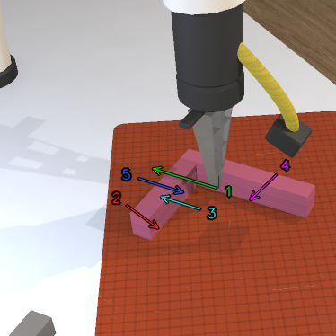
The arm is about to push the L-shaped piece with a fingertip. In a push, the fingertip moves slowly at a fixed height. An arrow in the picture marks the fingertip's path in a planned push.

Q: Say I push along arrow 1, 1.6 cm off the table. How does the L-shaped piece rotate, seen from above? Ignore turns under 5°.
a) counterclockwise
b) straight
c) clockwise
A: b
